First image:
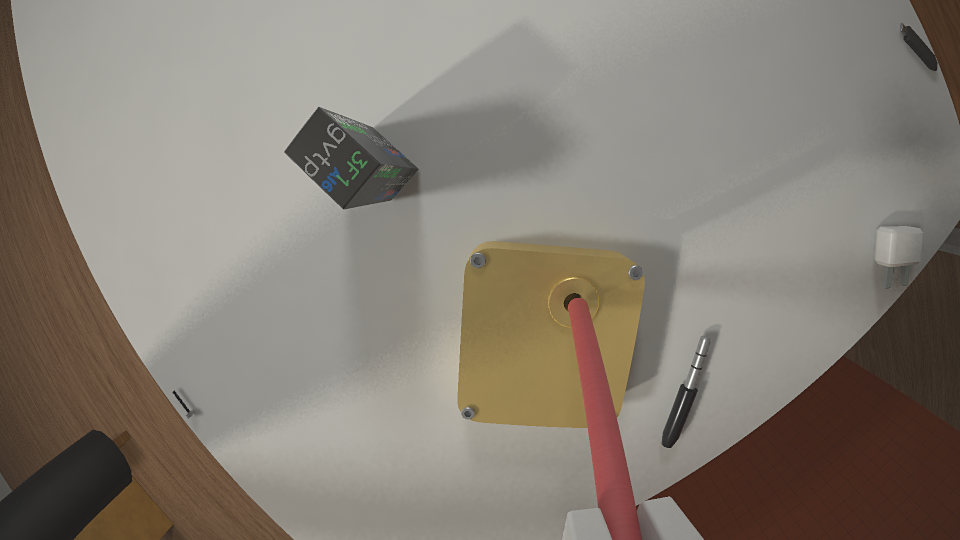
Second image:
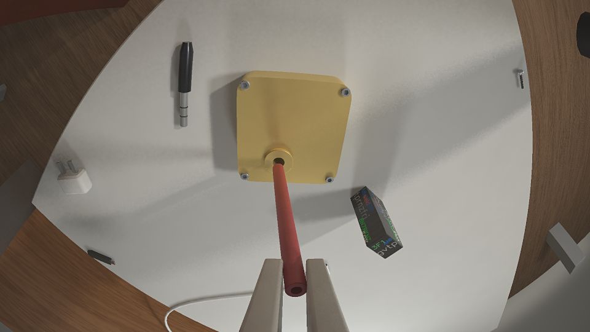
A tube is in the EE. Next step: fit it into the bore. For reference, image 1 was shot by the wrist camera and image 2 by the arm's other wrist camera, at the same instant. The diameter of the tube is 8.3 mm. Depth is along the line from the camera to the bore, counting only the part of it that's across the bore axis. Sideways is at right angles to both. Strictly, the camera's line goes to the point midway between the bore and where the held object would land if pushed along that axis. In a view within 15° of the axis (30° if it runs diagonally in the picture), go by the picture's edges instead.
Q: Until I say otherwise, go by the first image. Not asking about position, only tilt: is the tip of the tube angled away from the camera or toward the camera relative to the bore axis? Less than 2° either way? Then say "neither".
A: toward

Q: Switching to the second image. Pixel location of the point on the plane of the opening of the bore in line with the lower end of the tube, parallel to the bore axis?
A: (278, 163)

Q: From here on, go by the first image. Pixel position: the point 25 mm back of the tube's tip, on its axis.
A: (585, 339)

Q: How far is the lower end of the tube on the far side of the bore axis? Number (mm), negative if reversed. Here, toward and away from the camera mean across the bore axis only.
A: 0

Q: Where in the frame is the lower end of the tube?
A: (578, 306)

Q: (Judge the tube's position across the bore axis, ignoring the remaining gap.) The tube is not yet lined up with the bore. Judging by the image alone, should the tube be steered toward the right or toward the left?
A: Toward the left

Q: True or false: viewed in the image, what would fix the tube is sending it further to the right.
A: False

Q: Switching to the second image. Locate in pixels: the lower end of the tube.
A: (278, 168)

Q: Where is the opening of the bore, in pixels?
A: (278, 162)

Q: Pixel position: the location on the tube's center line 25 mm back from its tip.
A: (280, 183)

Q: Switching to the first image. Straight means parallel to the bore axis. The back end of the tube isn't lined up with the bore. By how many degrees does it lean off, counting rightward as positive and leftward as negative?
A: -8°

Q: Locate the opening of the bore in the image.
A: (574, 303)

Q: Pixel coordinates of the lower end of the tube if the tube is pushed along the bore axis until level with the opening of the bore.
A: (575, 301)

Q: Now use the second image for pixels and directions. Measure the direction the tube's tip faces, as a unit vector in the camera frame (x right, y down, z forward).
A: [-0.11, -0.38, 0.92]
